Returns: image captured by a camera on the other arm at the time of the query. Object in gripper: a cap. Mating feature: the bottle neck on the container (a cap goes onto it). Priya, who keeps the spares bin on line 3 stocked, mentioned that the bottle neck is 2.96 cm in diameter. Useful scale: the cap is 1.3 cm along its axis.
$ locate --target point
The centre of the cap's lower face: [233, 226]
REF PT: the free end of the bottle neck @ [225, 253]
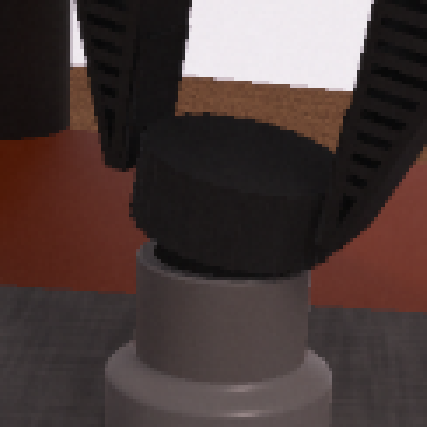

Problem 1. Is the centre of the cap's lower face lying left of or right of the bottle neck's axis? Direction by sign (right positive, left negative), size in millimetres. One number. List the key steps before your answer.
Leading end at [233, 226], bottle neck at [225, 253]
Gap along the axis ≈ 4.3 mm
Pushed straight on, it lands at [232, 250]
Its miss has a component of 6.8 px right
Scale that way ≈ 5.9 px/mm
Offset = 6.8 / 5.9 = 1.2 mm
Answer: +1.2
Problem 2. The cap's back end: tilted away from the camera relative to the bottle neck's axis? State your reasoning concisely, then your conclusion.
If it were straight, the cap would be seen about 73° from end-on
It's seen about 67° from end-on
Its back end leans 73 - 67 = 6° toward the camera, so its leading end points away from the camera
Answer: No
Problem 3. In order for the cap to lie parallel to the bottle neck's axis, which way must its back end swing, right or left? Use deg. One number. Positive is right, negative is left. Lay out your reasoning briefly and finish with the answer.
Leading end at [233, 226]
10 mm back along its center line: [244, 171]
If it were straight, that would be at [235, 168]
The difference has a component of 8.5 px right
At about 6.03 px/mm, that's 8.5 / 6.03 = 1.4 mm
Its back end leans asin(1.4 / 10) = 8° that way, so its leading end points left
Answer: -8
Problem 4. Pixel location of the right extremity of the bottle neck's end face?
[308, 257]
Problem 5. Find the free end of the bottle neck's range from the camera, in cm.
23.4 cm
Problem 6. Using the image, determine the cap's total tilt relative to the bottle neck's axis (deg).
10
